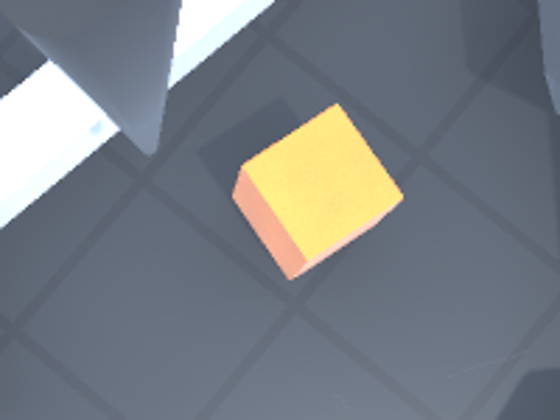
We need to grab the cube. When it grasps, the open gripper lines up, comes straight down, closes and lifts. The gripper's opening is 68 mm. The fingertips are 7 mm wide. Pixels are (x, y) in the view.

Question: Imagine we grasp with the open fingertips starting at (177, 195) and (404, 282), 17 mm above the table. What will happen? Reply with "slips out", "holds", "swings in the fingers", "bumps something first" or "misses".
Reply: slips out
